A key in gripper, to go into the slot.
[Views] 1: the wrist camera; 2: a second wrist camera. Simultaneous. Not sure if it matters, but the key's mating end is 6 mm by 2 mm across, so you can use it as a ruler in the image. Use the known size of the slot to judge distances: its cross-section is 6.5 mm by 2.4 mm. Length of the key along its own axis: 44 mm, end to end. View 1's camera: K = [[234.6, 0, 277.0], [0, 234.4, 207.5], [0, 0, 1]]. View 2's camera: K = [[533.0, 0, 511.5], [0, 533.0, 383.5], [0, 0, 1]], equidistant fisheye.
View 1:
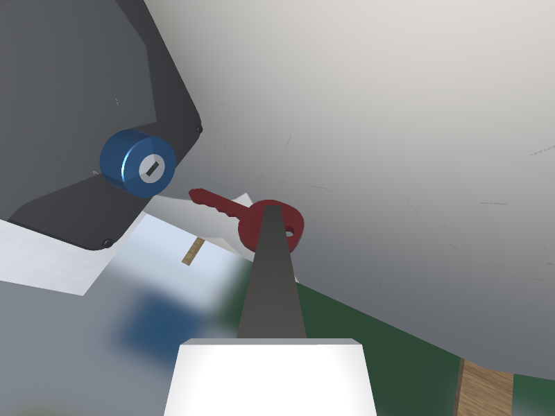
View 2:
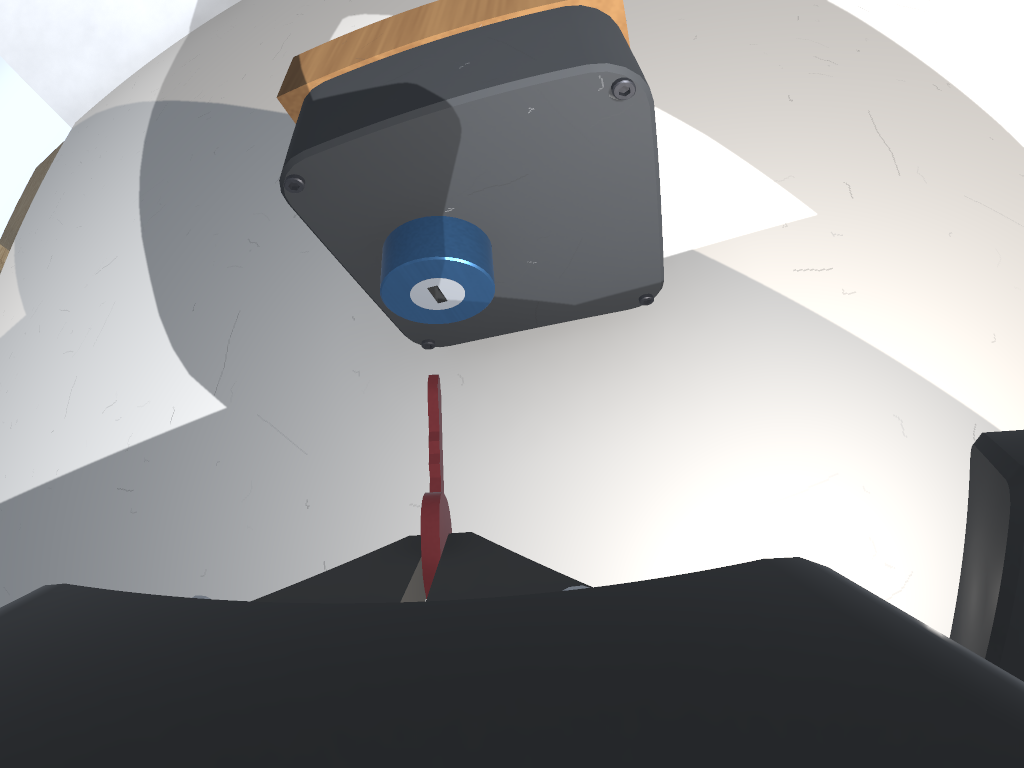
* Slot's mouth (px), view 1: x=152, y=168
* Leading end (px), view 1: x=190, y=192
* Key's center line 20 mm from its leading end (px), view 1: x=236, y=211
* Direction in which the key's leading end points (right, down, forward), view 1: [-0.90, -0.36, 0.26]
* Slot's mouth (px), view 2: x=437, y=294
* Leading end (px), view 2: x=434, y=376
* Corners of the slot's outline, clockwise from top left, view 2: x=426, y=287, x=437, y=285, x=447, y=301, x=437, y=303
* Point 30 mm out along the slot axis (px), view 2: x=440, y=423
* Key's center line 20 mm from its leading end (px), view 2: x=436, y=477
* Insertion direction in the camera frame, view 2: [-0.08, -0.90, 0.42]
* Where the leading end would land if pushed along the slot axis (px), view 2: x=433, y=287
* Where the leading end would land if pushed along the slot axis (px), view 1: x=147, y=174
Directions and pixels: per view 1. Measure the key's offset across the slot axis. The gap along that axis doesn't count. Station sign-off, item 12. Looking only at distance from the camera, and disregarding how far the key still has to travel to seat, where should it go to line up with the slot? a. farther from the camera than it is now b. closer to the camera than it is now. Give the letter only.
a
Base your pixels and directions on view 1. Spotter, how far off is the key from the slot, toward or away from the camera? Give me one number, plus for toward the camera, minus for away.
+1.0 mm
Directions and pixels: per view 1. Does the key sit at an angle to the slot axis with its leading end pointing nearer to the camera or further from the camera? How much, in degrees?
1° nearer
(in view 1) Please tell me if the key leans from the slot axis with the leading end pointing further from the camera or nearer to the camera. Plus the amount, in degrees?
1° nearer
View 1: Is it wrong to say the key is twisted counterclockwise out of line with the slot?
Yes
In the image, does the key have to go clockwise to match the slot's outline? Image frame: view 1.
No.
